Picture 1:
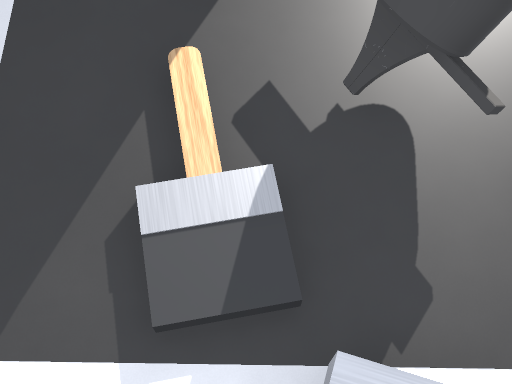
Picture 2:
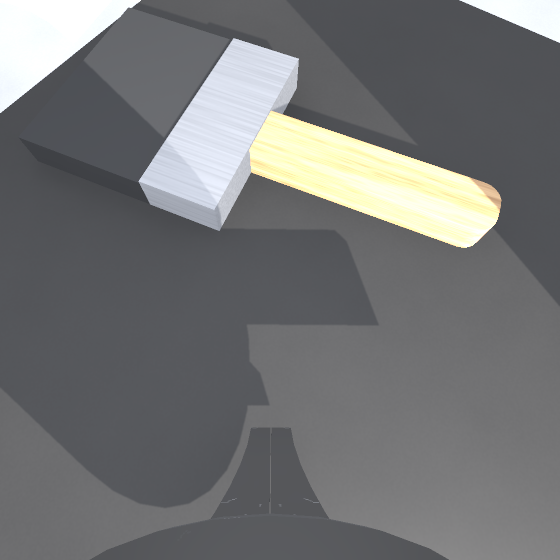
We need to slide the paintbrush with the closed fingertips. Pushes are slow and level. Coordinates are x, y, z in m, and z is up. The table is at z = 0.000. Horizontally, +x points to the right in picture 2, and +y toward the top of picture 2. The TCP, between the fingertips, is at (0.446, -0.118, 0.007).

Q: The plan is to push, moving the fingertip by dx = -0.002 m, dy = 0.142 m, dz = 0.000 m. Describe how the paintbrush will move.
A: It slides, and turns counterclockwise by about 45° (seen from above).

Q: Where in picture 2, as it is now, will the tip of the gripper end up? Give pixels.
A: (268, 44)

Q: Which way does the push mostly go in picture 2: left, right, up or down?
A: up

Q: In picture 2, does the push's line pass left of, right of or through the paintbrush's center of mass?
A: Right of it

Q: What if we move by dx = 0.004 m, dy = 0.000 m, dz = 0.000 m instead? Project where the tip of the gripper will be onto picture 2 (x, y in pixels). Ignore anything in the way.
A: (285, 433)

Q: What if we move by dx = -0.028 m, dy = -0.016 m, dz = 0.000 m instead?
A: (153, 506)

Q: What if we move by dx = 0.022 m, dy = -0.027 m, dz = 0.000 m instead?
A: (364, 558)

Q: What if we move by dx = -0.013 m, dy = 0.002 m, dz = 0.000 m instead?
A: (220, 424)

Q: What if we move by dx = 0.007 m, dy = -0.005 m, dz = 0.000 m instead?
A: (297, 455)

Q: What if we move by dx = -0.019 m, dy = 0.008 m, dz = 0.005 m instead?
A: (195, 397)
